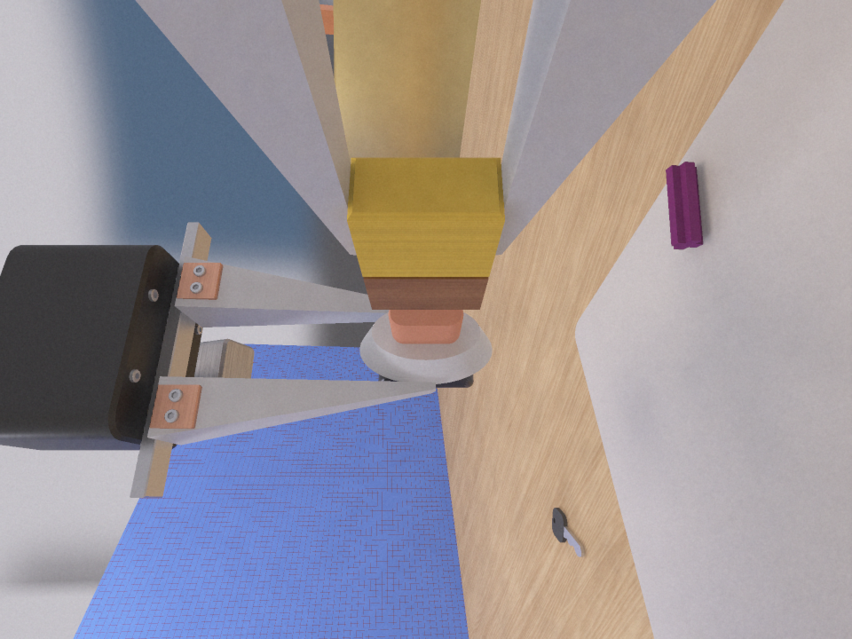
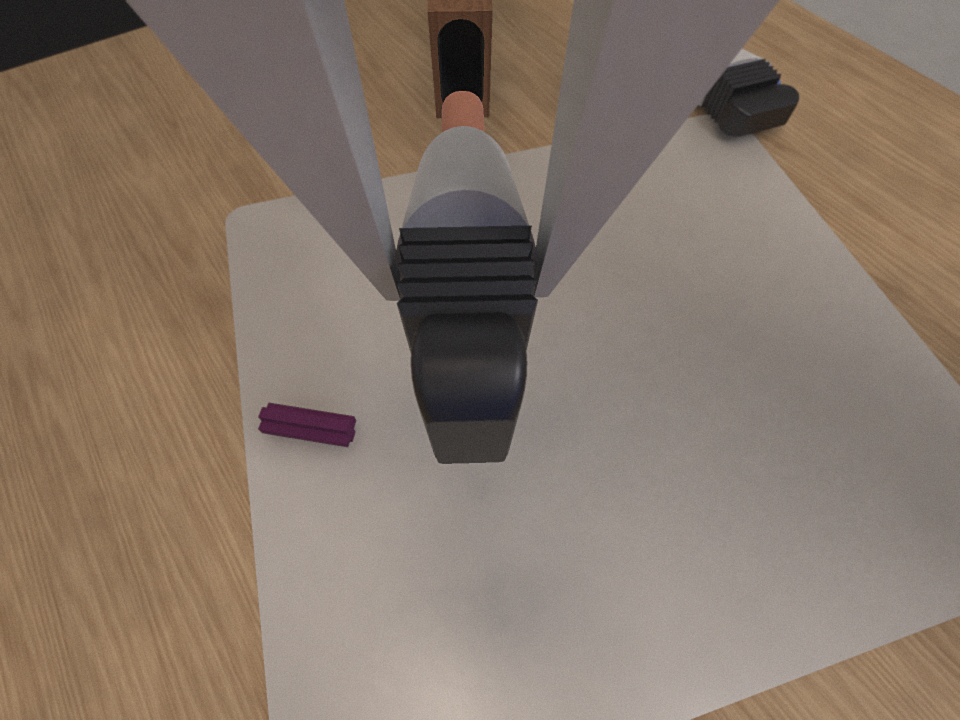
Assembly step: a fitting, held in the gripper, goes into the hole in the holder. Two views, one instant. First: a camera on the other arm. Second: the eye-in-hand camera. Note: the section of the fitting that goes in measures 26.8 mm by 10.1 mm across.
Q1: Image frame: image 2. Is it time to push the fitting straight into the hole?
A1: Yes. It's lined up and straight, so push it straight in.
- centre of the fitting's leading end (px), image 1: (425, 312)
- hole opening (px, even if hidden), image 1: (425, 285)
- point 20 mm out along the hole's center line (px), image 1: (425, 310)
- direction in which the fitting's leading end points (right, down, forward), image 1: [0.00, -0.36, -0.93]
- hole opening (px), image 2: (461, 70)
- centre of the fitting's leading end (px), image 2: (463, 132)
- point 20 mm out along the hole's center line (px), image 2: (463, 125)
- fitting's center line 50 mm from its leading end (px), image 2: (467, 304)
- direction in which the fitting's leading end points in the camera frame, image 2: [-0.03, -0.92, 0.38]
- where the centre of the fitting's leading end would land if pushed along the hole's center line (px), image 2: (461, 70)
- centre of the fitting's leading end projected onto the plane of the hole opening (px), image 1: (425, 285)
